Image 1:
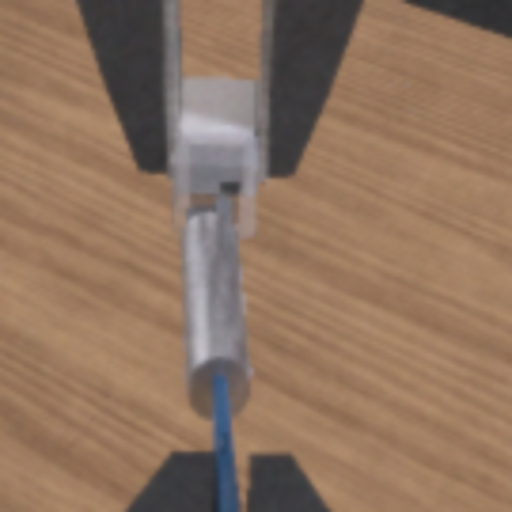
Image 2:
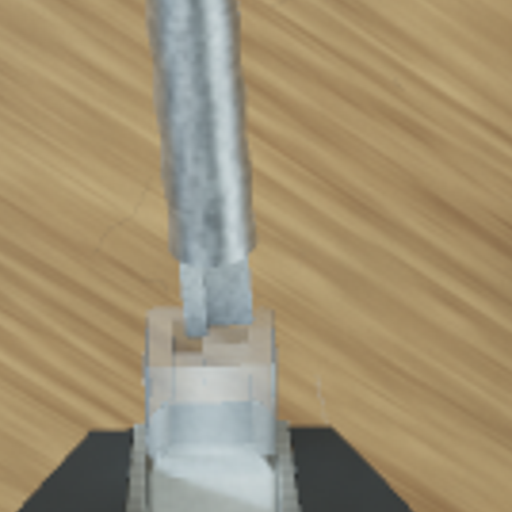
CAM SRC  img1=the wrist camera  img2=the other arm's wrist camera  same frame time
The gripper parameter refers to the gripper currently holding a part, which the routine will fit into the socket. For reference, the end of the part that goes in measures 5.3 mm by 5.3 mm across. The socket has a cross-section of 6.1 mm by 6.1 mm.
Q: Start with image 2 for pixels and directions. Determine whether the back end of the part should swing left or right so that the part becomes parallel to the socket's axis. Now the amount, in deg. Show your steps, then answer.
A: Tip at (219, 321)
20 mm back along its center line: (198, 81)
If it were straight, that would be at (217, 80)
The difference has a component of 18.5 px left
At about 13.37 px/mm, that's 18.5 / 13.37 = 1.4 mm
Its back end leans asin(1.4 / 20) = 4° that way, so its tip points right
Final answer: 4° right

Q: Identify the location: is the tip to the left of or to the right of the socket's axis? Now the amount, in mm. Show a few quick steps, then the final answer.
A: Tip at (219, 321), socket at (210, 335)
Gap along the axis ≈ 0.6 mm
Pushed straight in, it lands at (220, 328)
Its miss has a component of 9.8 px right
Scale that way ≈ 12.59 px/mm
Offset = 9.8 / 12.59 = 0.8 mm
Final answer: 0.8 mm right
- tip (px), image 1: (207, 213)
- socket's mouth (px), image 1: (214, 202)
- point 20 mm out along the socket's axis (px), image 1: (208, 300)
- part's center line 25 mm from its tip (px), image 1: (215, 341)
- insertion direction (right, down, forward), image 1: [0.02, -0.65, 0.76]
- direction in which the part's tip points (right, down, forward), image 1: [-0.05, -0.65, 0.76]
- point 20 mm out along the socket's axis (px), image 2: (206, 93)
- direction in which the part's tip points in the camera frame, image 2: [0.07, 0.93, 0.35]
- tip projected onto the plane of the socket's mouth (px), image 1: (207, 211)
